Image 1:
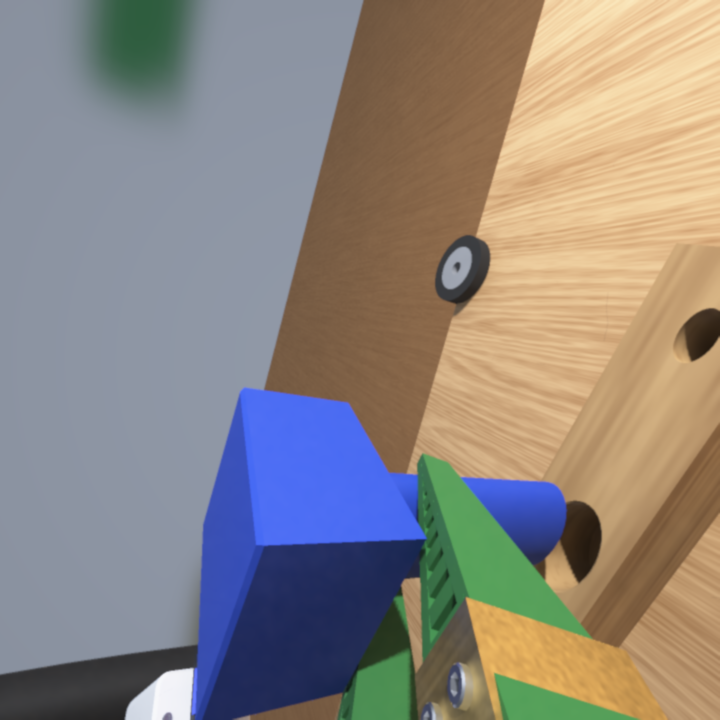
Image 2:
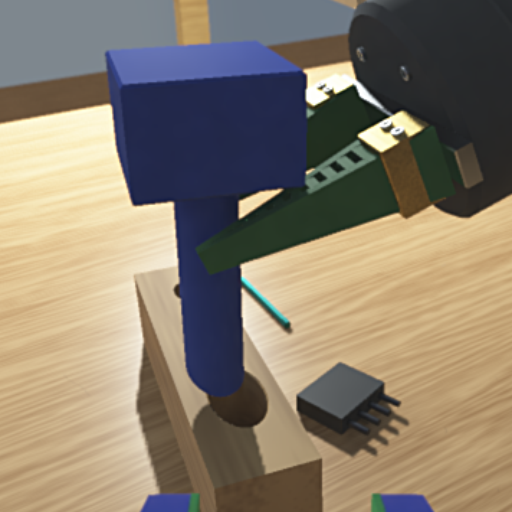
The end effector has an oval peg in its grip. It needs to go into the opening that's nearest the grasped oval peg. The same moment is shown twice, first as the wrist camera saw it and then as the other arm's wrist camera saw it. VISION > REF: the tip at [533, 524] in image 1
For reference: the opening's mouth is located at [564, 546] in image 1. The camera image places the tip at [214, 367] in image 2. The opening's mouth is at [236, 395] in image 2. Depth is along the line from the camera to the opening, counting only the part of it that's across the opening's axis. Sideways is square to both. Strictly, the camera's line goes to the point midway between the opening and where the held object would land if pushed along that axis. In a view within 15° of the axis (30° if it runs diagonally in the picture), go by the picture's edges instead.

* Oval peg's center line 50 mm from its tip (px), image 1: [429, 526]
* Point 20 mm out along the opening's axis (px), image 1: [528, 546]
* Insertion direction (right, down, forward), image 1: [0.88, 0.21, 0.42]
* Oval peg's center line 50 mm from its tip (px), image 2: [208, 248]
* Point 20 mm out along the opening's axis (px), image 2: [233, 351]
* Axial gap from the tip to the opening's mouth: 12.4 mm
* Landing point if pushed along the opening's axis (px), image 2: [216, 394]
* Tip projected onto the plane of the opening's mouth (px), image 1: [555, 525]

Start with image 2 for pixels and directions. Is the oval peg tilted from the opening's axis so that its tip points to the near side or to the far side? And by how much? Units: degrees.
0 degrees

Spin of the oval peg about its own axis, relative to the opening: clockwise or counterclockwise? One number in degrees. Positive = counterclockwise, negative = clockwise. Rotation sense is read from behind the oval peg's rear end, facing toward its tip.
-3

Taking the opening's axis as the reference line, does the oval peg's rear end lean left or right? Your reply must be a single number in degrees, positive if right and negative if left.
2

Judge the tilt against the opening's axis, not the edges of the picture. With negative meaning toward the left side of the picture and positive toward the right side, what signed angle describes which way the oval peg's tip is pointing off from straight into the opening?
-2°

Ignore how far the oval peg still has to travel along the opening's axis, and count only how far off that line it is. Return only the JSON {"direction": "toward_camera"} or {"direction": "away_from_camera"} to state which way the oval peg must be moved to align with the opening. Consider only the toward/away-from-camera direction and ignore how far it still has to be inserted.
{"direction": "toward_camera"}

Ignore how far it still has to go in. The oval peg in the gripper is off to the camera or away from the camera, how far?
Away from the camera, 1.9 mm.

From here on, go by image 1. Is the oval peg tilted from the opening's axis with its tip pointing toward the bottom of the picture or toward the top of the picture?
Up
